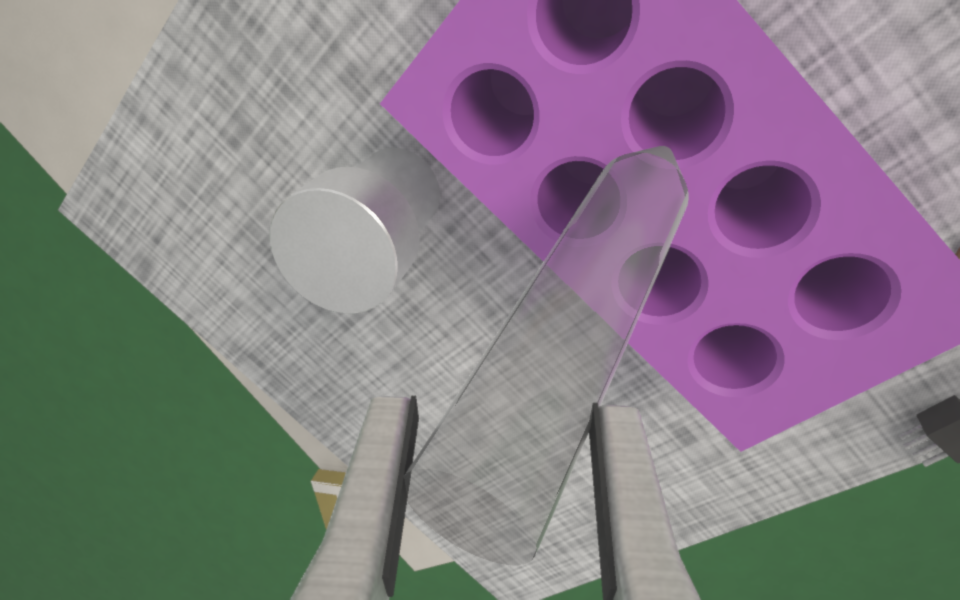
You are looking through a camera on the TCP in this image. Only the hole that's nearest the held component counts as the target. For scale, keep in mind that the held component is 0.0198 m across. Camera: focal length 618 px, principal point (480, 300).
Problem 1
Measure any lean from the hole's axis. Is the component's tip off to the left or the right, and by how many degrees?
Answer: The right, 14.0°
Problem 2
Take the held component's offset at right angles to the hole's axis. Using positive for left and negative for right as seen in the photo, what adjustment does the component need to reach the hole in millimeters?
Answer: -3.2 mm
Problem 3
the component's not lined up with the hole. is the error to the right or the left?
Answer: to the left
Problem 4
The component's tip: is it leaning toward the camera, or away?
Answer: toward
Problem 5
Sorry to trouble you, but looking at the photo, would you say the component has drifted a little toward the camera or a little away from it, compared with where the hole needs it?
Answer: away
